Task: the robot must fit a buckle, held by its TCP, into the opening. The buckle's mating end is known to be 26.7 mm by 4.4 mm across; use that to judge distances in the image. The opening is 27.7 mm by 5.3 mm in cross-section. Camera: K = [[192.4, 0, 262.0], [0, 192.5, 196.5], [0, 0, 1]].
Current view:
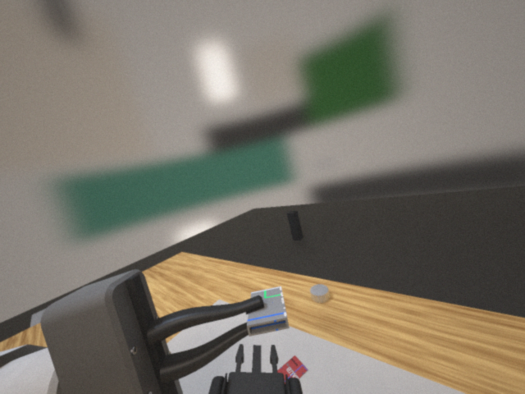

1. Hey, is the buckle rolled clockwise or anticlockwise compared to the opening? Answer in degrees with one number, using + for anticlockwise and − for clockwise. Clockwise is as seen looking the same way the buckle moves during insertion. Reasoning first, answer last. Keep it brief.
Across its leading end, its midline runs from (239, 347) to (274, 348)
Matched to the opening, that would run from (239, 351) to (274, 343)
So it's rolled about 13° clockwise
=> -13
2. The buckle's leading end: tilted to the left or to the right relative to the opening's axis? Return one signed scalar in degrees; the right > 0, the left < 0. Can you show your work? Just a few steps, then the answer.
Leading end at (257, 347)
30 mm back along its center line: (256, 390)
If it were straight, that would be at (255, 392)
The difference has a component of 0.9 px to the right
At about 1.92 px/mm, that's 0.9 / 1.92 = 0.5 mm
Its tail end leans asin(0.5 / 30) = 1° that way, so its leading end points to the left
=> -1
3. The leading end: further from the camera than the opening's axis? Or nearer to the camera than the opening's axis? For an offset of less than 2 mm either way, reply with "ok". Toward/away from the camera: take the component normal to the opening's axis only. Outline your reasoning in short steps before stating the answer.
Leading end at (257, 347), opening at (268, 327)
Gap along the axis ≈ 12.4 mm
Pushed straight in, it lands at (257, 334)
Its miss has a component of 7.9 px further from the camera
Scale that way ≈ 1.36 px/mm
Offset = 7.9 / 1.36 = 5.8 mm
=> further
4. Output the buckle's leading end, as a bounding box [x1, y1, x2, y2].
[239, 344, 275, 351]
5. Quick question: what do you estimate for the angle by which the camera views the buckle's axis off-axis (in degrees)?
35
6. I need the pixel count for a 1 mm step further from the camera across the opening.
1.4
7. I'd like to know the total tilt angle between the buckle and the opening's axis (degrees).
3
